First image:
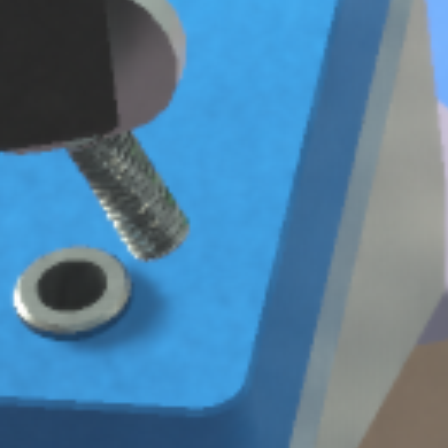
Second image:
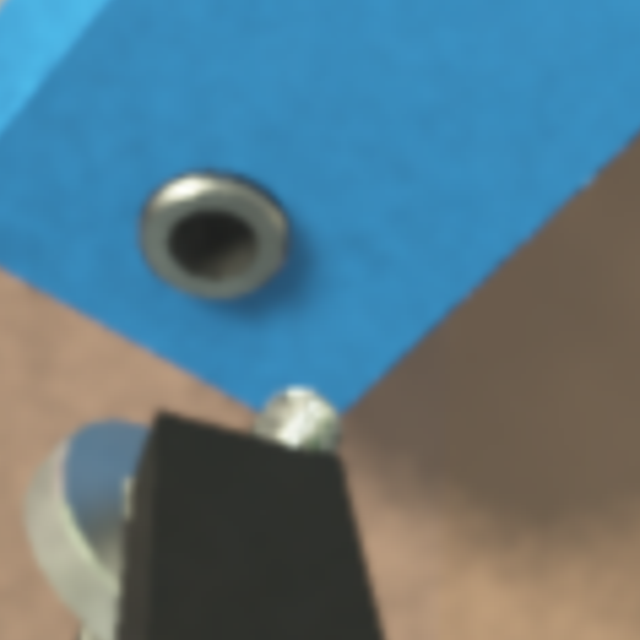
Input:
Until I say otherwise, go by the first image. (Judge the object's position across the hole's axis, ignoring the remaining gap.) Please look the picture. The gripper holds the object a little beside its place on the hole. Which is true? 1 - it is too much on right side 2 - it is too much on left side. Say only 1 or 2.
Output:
1
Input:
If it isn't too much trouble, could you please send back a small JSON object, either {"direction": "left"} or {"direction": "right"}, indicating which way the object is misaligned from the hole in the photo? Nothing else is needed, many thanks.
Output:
{"direction": "right"}
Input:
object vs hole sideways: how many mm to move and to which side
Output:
7 mm, left
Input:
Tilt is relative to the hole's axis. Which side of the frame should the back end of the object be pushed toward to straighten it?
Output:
Right
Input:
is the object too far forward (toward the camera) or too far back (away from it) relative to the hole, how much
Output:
too far forward, 5 mm
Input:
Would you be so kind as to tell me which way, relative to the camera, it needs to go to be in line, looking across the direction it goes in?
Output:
Away from the camera
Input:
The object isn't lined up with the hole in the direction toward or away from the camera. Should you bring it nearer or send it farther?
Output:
Farther
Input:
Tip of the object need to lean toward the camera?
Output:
No
